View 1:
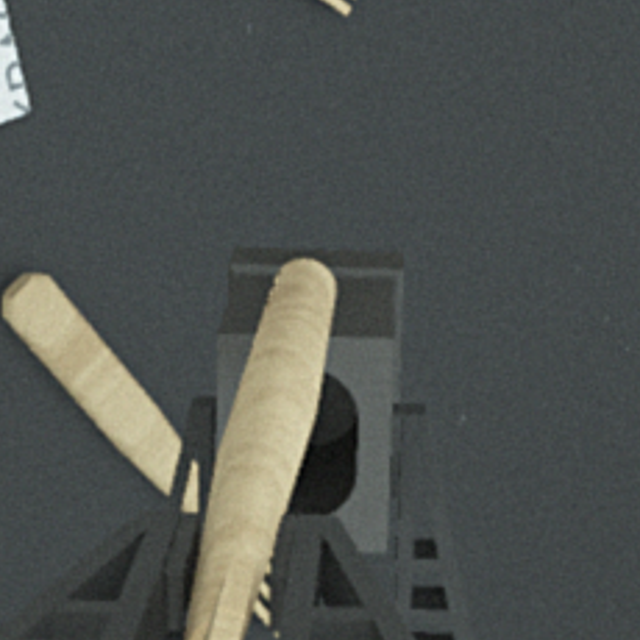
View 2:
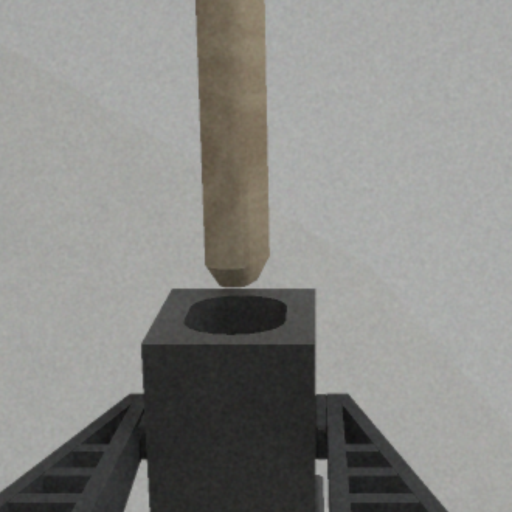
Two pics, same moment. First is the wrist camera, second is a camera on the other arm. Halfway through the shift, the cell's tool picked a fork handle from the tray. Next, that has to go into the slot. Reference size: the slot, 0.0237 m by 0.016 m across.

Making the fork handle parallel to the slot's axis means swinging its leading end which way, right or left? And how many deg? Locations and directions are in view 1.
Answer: Left, 1°

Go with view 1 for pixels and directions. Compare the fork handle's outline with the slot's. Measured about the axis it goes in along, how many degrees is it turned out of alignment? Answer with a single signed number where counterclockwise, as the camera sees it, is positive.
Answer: -17 degrees

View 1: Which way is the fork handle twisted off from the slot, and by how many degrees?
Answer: Clockwise, 17°

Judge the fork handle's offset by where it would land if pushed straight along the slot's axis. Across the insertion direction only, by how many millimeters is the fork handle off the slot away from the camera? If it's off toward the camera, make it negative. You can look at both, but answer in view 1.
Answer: -20 mm

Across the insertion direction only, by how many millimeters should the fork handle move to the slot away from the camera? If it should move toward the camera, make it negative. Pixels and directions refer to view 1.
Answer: +20 mm

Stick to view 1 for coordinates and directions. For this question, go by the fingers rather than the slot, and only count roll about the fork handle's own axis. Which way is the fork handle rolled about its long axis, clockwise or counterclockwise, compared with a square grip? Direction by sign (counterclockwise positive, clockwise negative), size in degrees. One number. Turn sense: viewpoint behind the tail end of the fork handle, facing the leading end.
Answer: -17

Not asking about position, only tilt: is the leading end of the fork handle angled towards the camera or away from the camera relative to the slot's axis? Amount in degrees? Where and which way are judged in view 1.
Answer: Away, 1°

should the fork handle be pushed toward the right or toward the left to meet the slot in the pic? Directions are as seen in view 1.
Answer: toward the right

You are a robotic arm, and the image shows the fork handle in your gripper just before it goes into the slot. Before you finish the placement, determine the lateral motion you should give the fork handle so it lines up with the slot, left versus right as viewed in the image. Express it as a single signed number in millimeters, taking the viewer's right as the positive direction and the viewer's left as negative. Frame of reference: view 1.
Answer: +4 mm

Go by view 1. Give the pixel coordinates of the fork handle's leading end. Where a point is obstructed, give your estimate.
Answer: x=297, y=309

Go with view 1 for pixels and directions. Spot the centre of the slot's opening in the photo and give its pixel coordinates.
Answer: x=303, y=445

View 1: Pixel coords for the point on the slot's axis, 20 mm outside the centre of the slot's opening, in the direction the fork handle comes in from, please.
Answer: x=296, y=493

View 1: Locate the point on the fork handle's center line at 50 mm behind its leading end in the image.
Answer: x=272, y=408

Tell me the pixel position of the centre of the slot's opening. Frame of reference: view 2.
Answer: x=236, y=313

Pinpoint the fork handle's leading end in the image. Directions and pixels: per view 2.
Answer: x=238, y=282

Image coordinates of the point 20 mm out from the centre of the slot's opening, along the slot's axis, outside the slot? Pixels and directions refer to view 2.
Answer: x=233, y=189

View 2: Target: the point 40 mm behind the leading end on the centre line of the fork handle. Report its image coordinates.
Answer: x=232, y=51

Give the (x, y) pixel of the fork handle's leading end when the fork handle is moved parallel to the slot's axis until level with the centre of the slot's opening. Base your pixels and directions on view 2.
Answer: x=238, y=283

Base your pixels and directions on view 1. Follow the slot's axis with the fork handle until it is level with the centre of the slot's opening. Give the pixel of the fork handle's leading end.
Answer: x=297, y=308
